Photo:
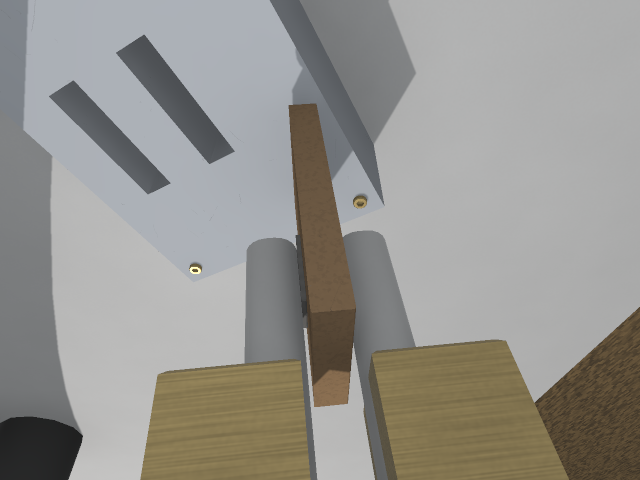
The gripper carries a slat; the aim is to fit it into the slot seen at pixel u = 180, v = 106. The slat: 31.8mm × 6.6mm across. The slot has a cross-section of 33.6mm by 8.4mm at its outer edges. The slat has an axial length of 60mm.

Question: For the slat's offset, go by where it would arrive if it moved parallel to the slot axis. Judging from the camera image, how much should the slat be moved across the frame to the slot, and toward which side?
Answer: 32.8 mm toward the left
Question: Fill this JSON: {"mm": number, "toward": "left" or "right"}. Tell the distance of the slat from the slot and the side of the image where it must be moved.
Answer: {"mm": 32.8, "toward": "left"}
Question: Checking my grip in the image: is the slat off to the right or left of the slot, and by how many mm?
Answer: Right, 32.8 mm
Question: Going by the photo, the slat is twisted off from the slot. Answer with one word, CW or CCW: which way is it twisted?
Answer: CW
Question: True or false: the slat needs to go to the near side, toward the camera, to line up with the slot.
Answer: True
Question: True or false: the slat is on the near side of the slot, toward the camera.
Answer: False
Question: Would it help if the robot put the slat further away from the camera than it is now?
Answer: No
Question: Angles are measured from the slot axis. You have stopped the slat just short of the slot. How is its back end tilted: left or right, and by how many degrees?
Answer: Right, 5.7°
